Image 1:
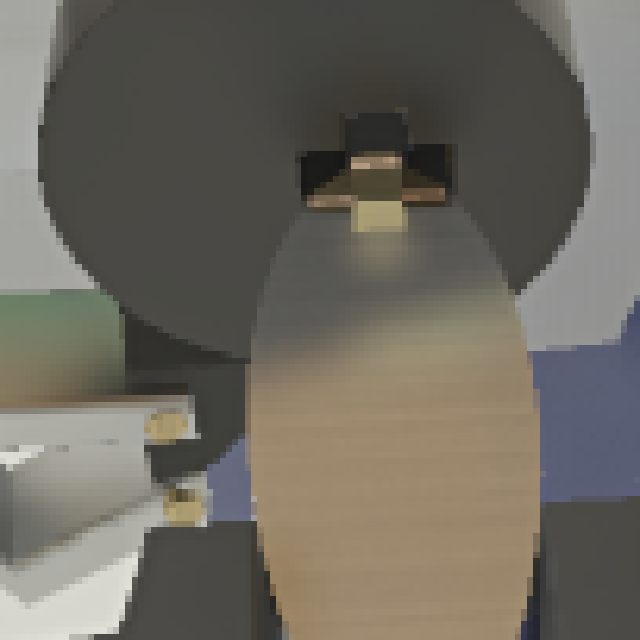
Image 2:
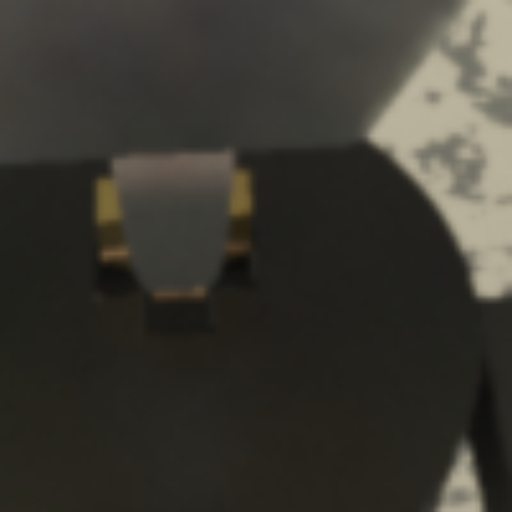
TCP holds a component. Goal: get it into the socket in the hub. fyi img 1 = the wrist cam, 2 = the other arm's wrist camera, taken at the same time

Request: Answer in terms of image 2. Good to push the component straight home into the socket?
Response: Yes. It's lined up and straight, so push it straight in.
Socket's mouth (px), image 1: (376, 174)
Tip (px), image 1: (376, 176)
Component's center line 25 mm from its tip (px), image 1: (389, 370)
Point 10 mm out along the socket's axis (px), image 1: (381, 246)
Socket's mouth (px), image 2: (175, 262)
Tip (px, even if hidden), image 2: (176, 261)
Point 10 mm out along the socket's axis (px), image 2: (171, 200)
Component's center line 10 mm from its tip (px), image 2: (173, 199)
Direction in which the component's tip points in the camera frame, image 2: [0.04, 0.52, 0.85]
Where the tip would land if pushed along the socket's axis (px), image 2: (176, 262)
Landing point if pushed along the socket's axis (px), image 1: (376, 175)
